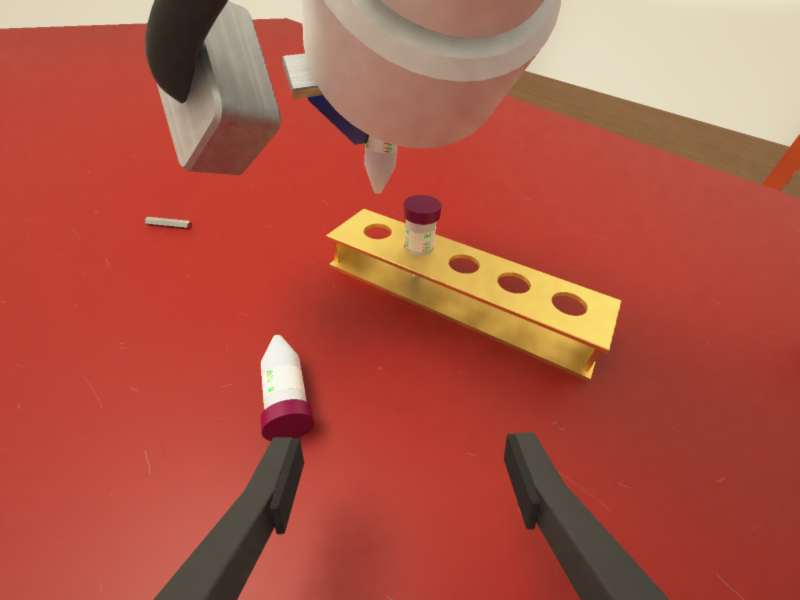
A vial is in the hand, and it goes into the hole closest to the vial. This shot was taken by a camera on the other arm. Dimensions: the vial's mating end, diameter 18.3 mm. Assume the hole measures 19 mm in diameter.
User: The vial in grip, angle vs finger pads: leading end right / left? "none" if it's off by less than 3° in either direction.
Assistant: Left
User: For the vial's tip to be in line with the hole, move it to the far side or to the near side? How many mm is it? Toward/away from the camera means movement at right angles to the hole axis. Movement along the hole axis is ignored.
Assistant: 0 mm
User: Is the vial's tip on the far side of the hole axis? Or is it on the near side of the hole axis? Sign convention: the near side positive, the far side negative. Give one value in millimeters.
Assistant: 0
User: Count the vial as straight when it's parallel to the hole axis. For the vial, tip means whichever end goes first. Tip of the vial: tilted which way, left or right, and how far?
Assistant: 5° to the left
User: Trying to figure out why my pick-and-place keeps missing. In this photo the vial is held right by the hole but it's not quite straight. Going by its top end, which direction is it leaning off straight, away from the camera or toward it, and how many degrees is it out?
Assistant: Away from the camera, 5°
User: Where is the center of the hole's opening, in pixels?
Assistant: [377, 231]
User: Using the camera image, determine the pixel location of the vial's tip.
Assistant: [377, 192]
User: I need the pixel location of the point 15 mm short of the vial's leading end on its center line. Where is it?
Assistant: [379, 167]
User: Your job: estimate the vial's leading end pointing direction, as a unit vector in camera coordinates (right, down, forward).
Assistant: [-0.12, 0.78, 0.61]
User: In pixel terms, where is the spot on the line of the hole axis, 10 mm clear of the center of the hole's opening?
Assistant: [377, 218]
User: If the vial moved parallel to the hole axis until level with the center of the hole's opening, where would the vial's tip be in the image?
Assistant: [377, 231]
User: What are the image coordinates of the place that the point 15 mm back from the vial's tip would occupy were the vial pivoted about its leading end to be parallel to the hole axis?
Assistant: [377, 168]
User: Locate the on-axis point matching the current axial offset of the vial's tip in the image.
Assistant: [377, 192]
